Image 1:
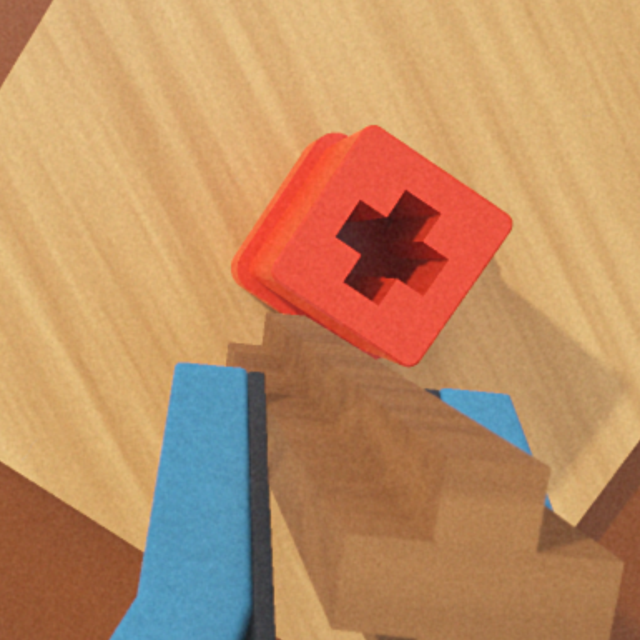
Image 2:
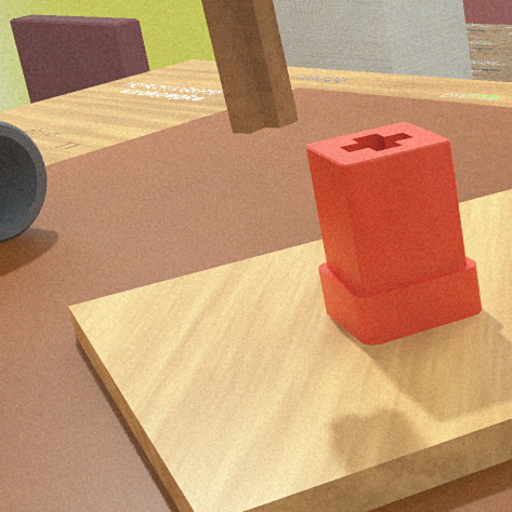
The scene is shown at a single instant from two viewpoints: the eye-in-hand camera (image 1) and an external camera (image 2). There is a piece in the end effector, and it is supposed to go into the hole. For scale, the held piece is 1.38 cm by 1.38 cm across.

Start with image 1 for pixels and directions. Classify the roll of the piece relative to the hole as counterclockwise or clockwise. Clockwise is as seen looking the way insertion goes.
counterclockwise
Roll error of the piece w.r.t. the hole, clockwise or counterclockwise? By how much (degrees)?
27° counterclockwise
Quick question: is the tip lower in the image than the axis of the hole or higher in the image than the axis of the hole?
lower
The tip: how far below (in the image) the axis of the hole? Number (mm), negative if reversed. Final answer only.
15.3
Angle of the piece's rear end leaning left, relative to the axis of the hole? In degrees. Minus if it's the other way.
1
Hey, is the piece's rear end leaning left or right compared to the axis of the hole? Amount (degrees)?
1° left
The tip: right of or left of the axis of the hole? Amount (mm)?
16.0 mm left
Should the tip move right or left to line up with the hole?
right
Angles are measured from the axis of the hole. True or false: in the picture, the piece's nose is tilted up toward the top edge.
True
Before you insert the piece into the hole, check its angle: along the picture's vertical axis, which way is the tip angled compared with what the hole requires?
Up
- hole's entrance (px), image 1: (391, 248)
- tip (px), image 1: (278, 366)
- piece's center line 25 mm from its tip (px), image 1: (303, 396)
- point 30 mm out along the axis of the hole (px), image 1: (457, 246)
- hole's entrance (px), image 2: (376, 142)
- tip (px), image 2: (265, 123)
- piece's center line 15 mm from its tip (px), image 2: (249, 52)
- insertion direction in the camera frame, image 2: [0.11, 0.92, 0.37]
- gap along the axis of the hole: 7.9 mm
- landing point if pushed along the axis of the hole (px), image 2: (272, 160)
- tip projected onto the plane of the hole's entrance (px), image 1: (271, 360)
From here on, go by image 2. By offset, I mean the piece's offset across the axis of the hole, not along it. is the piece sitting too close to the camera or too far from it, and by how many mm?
too close to the camera, 1.7 mm
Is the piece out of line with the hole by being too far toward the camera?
Yes
